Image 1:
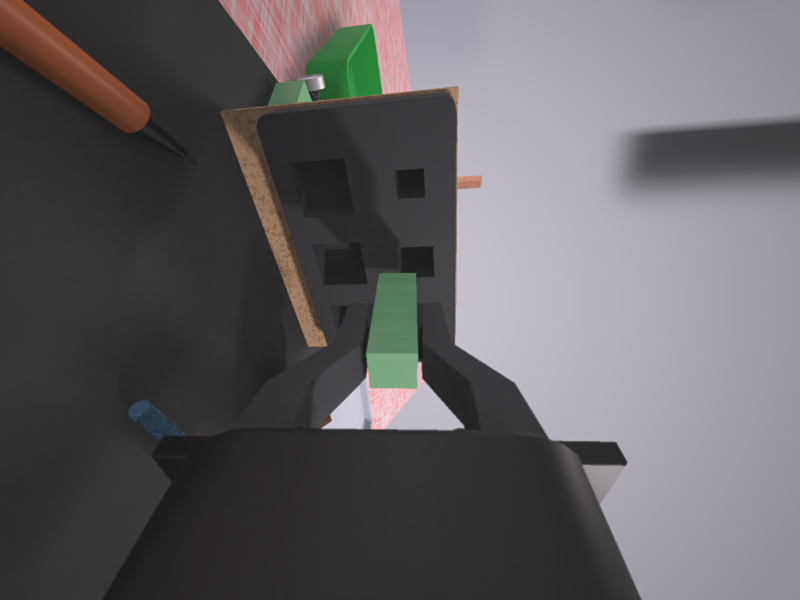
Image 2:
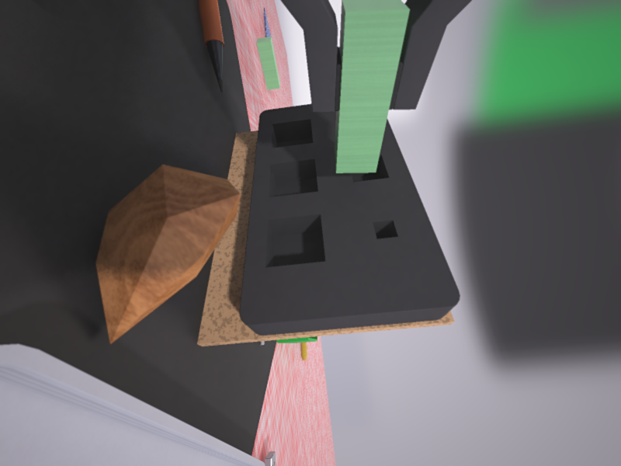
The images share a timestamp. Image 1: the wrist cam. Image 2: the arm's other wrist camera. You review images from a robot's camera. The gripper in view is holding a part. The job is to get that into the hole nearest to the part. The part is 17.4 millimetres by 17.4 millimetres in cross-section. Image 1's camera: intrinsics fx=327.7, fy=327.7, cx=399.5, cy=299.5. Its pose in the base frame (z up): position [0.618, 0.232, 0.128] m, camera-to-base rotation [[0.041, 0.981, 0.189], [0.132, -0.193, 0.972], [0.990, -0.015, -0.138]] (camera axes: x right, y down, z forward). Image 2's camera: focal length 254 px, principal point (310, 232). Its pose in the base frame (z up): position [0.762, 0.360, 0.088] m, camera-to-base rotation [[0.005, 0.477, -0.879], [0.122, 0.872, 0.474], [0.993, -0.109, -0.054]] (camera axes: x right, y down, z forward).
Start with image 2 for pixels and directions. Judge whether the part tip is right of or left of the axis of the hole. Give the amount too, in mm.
6.9 mm left

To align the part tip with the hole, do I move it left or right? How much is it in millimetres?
6.9 mm right
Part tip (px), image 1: (398, 288)
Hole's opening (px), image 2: (367, 168)
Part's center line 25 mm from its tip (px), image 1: (396, 319)
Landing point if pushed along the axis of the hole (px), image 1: (400, 275)
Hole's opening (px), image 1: (416, 262)
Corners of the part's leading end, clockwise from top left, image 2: (334, 150), (370, 149), (375, 172), (336, 173)
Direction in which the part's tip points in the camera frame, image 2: [0.03, 0.62, 0.78]

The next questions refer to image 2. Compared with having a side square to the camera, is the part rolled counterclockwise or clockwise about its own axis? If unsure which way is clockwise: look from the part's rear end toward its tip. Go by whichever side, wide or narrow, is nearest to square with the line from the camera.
Counterclockwise
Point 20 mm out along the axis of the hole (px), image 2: (371, 133)

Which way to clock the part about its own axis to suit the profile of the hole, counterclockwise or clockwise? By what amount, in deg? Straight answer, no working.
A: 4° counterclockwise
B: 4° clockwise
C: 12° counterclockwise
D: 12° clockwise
A
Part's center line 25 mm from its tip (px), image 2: (360, 106)
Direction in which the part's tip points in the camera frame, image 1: [0.03, -0.56, 0.83]

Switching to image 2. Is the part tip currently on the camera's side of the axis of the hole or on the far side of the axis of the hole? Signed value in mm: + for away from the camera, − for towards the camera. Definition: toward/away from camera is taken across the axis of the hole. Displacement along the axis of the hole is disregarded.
-9.0
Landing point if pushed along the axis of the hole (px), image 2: (353, 179)

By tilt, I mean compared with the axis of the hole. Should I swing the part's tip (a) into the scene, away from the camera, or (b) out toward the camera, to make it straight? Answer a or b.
a
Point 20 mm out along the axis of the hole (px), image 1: (413, 285)
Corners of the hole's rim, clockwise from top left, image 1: (396, 247), (433, 246), (434, 276), (400, 277)
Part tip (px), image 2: (354, 160)
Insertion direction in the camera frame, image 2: [0.11, 0.57, 0.82]
